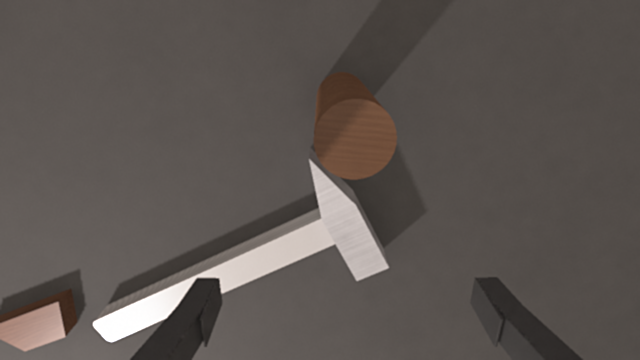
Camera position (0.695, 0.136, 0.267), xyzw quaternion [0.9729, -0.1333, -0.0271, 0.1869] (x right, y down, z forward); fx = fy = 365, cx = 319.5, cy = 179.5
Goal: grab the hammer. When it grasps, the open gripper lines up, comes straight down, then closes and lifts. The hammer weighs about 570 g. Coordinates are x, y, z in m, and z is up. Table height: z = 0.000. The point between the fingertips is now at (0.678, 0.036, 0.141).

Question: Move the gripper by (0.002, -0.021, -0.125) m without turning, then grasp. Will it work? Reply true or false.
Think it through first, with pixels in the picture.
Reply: Open fingertips: (274, 204) and (414, 203)
Their height above the table: 0.016 m
Way in: clear.
The fingers overlap it by 0.012 m from their tips.
Width at the pads: 0.032 m
Once gripped, the pads press on it about 10° from head-on.
Weight: about 570 g
Center of mass: (330, 230), 0.025 m horizontally from the middle of where it's gripped
The pads can hold that.
Answer: true

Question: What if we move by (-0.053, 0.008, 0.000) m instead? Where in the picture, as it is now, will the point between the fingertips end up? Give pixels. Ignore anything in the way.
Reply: (223, 302)

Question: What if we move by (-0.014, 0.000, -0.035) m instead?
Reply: (315, 252)

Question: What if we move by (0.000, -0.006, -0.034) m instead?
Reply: (345, 257)

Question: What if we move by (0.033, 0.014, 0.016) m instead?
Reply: (428, 268)

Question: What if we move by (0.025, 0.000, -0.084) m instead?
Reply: (377, 194)

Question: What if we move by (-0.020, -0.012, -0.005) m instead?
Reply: (310, 313)

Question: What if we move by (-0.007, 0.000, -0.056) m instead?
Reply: (327, 229)
